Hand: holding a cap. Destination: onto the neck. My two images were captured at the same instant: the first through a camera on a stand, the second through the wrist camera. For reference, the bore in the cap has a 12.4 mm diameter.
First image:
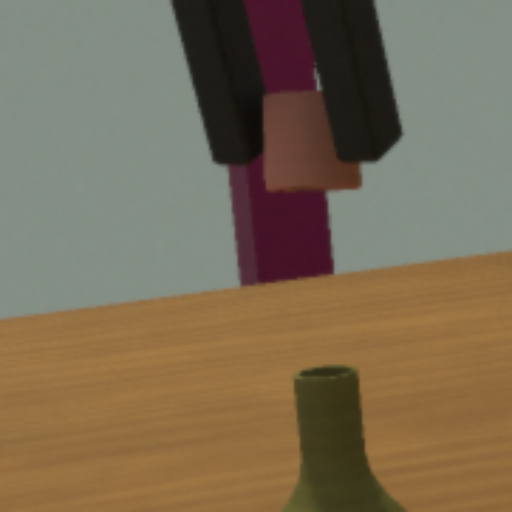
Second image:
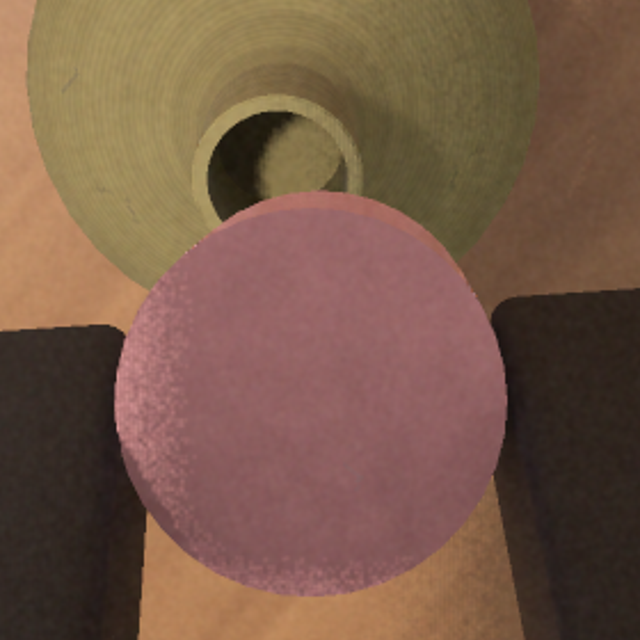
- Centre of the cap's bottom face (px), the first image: x=313, y=189
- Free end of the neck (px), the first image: x=325, y=371
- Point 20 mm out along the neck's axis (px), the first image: x=314, y=262
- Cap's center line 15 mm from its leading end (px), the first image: x=311, y=102
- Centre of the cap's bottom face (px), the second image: x=320, y=353
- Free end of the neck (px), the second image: x=277, y=180
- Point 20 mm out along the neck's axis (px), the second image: x=272, y=250
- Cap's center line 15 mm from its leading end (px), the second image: x=312, y=399
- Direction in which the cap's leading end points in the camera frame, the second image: [-0.04, -0.06, 1.00]
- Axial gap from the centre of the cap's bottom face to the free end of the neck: 33.2 mm
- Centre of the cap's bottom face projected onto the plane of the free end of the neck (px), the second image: x=317, y=211
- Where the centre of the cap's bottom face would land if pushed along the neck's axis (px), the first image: x=331, y=375
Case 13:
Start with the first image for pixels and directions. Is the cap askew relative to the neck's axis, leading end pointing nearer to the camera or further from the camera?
Nearer
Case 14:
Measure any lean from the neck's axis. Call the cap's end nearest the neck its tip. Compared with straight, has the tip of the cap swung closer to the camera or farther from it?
closer
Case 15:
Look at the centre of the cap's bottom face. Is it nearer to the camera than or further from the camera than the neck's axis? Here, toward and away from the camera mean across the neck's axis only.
Nearer
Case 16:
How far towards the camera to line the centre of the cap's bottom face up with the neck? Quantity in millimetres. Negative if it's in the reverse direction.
-3.3
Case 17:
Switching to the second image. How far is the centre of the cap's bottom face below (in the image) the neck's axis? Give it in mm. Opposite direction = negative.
2.2
